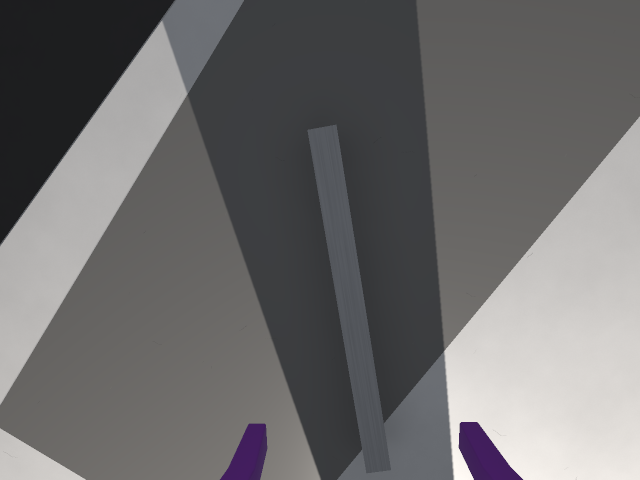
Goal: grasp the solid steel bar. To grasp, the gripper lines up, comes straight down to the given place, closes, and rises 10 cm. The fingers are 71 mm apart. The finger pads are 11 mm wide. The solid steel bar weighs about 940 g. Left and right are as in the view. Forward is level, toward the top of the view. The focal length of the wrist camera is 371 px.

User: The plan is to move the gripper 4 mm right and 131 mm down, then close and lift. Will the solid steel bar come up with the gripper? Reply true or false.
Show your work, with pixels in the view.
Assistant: Open fingertips: [302, 309] and [401, 308]
Their height above the table: 15 mm
Way in: clear.
The fingers overlap it by 11 mm from their tips.
Width at the pads: 19 mm
Once gripped, the pads press on it about 10° from head-on.
Weight: about 940 g
Center of mass: [351, 307], 1 mm horizontally from the middle of where it's gripped
The pads can hold that.
Answer: true
